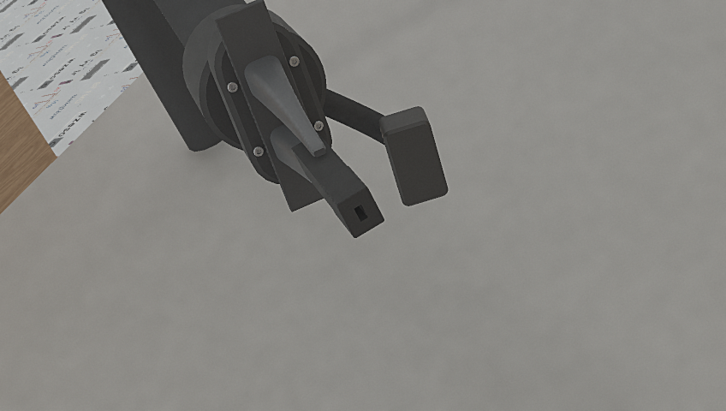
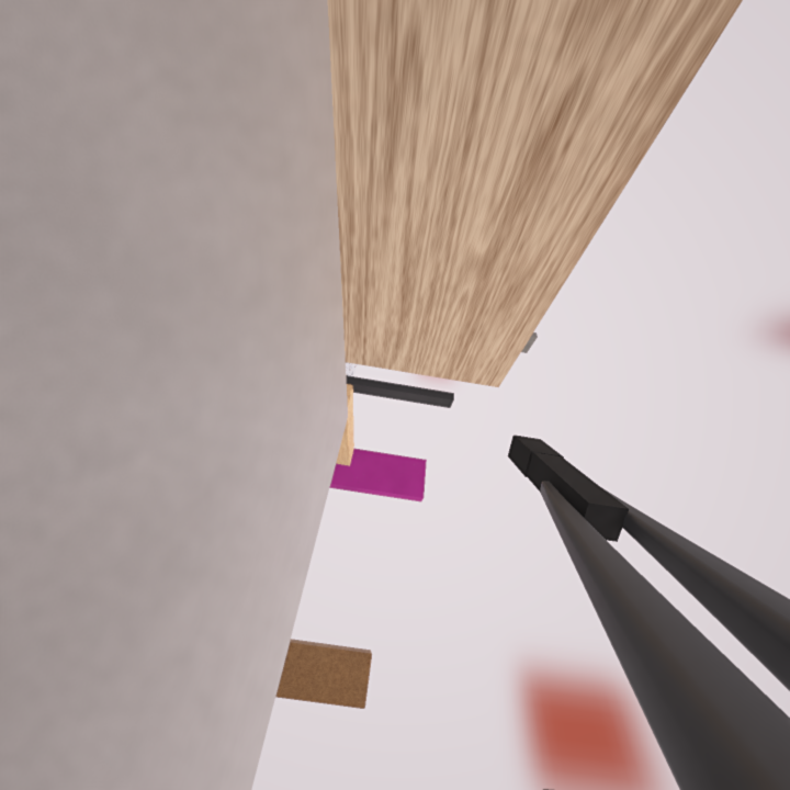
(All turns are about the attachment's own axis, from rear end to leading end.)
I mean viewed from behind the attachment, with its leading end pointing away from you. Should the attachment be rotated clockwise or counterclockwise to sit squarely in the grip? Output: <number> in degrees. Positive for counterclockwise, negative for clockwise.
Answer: 7
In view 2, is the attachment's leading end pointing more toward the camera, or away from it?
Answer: away
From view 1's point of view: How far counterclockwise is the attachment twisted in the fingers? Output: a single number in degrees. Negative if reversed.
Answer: 7
